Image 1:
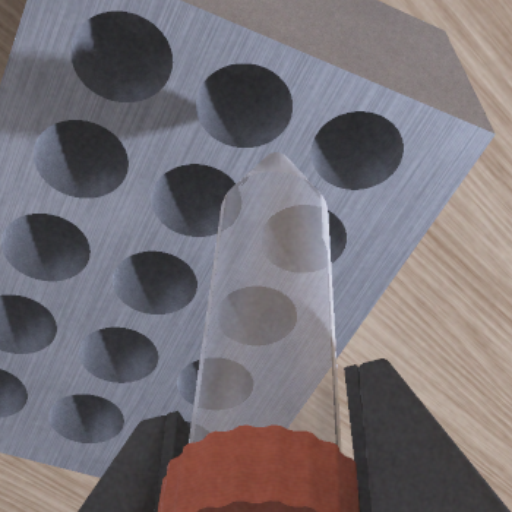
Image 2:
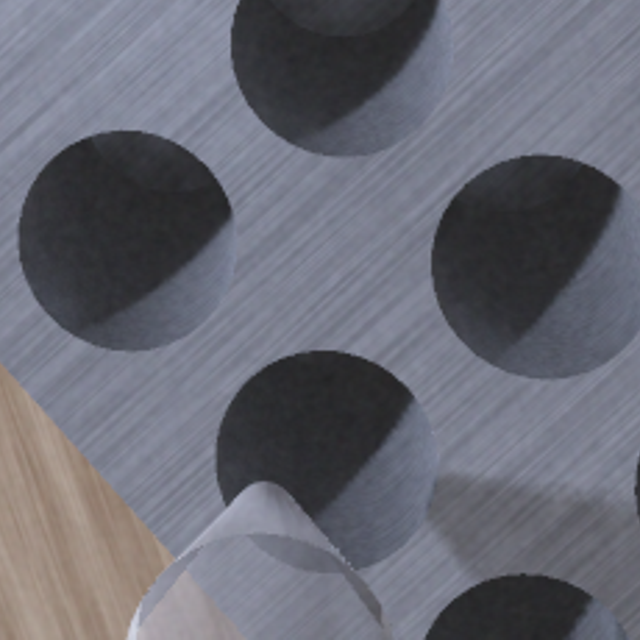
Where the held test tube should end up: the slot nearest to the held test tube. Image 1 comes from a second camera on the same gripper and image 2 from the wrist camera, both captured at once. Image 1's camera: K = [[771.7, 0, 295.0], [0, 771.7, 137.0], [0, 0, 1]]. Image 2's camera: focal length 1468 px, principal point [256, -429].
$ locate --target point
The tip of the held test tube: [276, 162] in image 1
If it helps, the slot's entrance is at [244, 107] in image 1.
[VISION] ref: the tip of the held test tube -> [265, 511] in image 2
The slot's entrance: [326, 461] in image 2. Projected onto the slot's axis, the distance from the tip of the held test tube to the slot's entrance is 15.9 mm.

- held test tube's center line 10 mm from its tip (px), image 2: [262, 599]
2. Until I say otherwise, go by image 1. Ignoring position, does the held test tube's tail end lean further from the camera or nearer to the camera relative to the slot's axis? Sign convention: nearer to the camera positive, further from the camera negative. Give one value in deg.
-0.5
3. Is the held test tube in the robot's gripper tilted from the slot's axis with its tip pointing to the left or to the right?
right
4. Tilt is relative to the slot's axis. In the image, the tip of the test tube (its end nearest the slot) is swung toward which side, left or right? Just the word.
right
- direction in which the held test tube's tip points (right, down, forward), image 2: [0.02, 0.00, 1.00]
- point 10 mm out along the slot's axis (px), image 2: [325, 534]
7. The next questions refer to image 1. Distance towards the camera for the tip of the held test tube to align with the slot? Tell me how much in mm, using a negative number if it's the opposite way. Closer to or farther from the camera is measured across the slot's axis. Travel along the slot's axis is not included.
3.2
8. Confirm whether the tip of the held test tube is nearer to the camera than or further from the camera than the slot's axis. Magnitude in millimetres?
further, 3.2 mm
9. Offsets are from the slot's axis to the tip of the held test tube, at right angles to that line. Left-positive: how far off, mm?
-6.5 mm
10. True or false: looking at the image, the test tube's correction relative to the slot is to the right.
False
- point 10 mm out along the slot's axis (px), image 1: [243, 131]
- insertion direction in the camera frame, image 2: [0.06, 0.00, 1.00]
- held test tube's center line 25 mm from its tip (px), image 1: [273, 246]
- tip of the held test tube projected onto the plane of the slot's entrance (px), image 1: [275, 120]
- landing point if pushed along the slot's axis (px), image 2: [274, 398]
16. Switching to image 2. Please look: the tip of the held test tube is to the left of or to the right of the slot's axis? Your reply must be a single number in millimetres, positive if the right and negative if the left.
-5.0
